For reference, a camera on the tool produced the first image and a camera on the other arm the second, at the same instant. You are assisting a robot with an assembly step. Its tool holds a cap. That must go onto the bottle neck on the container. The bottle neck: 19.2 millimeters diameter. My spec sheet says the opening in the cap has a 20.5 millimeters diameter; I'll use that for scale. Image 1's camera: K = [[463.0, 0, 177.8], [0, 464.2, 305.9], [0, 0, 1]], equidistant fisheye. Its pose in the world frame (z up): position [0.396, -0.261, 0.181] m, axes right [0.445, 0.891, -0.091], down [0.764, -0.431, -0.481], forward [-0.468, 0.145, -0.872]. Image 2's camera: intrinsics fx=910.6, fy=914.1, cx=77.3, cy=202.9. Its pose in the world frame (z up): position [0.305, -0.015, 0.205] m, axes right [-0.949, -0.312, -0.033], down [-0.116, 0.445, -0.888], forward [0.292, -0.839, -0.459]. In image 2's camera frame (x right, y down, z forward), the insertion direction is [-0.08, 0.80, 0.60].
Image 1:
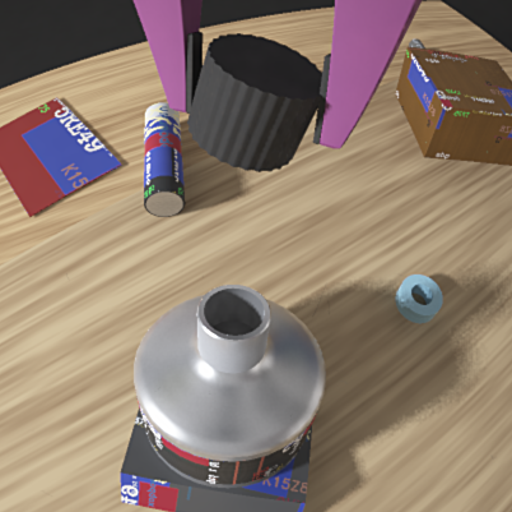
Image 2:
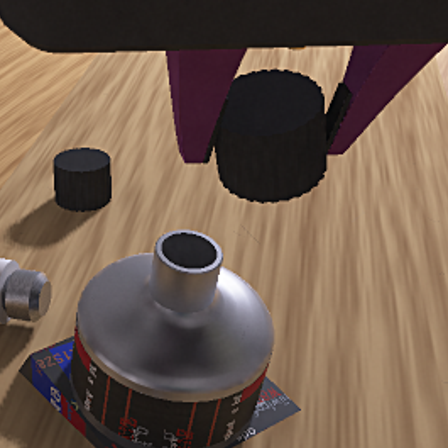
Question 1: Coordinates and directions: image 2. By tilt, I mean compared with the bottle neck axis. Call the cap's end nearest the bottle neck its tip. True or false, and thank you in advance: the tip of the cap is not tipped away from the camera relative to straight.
False

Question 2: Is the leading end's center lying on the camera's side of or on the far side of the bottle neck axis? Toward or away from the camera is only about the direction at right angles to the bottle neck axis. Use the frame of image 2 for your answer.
Camera's side

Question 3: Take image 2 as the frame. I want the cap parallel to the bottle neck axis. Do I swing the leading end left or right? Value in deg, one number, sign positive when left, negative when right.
15.0

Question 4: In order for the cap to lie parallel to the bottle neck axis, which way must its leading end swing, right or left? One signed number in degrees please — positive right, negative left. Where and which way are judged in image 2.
-15.0
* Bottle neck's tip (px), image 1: (234, 310)
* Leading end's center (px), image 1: (242, 133)
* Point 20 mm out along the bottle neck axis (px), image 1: (237, 253)
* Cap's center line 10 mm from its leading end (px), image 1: (255, 98)
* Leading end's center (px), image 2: (271, 167)
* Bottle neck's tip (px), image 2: (189, 250)
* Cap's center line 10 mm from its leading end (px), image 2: (268, 134)
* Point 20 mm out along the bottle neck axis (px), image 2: (200, 192)
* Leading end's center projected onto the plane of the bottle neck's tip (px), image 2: (241, 290)
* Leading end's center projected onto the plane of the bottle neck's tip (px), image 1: (236, 257)
